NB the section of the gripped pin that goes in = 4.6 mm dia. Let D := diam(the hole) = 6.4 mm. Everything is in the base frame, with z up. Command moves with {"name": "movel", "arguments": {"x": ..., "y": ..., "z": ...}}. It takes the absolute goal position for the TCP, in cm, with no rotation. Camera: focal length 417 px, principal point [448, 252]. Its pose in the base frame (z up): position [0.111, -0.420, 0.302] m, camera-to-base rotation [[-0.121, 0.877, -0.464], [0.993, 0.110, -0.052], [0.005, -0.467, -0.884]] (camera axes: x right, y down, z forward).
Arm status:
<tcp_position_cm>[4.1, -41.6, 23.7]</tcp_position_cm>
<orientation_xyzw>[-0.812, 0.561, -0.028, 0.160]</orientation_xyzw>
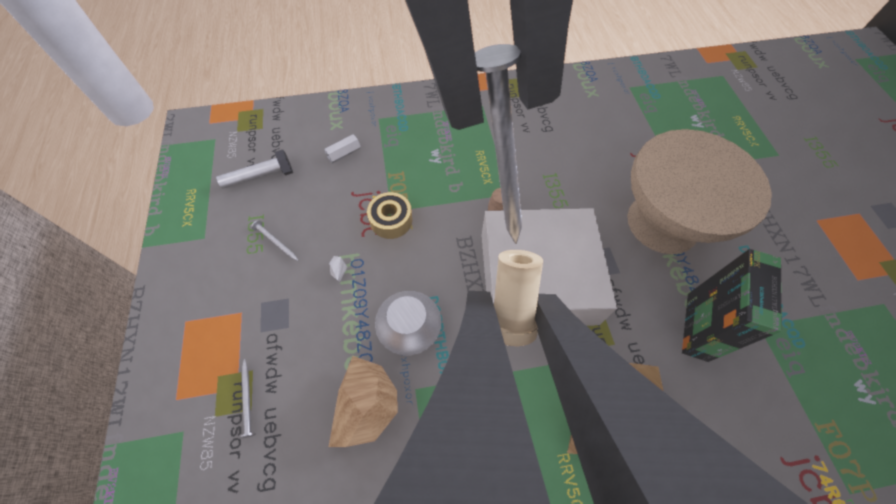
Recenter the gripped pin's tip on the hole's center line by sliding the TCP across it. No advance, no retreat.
{"name": "movel", "arguments": {"x": 4.7, "y": -41.5, "z": 24.2}}
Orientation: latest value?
[-0.812, 0.561, -0.028, 0.160]
